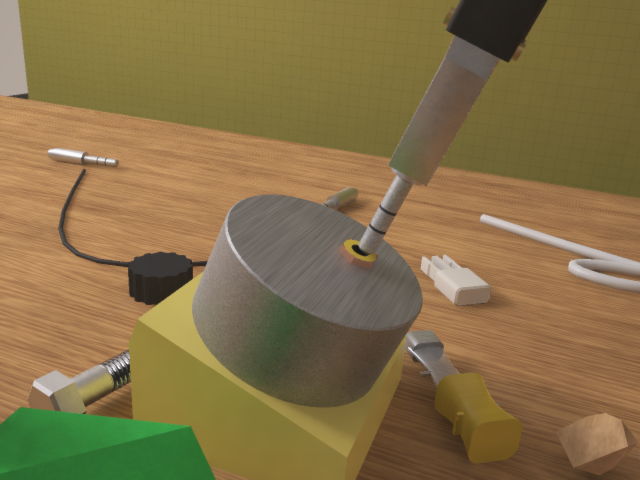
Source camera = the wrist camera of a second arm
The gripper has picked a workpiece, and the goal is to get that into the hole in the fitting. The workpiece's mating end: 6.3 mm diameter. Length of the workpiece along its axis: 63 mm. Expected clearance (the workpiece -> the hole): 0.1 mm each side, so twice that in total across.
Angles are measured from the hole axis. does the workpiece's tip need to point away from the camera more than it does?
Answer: yes

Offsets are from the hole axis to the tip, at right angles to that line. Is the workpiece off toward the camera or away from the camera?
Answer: away from the camera

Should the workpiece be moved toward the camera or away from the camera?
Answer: toward the camera

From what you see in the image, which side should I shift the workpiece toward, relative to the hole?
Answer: The left

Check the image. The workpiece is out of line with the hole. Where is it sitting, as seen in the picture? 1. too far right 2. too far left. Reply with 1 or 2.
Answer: 1

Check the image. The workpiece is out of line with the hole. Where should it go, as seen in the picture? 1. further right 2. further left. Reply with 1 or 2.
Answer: 2
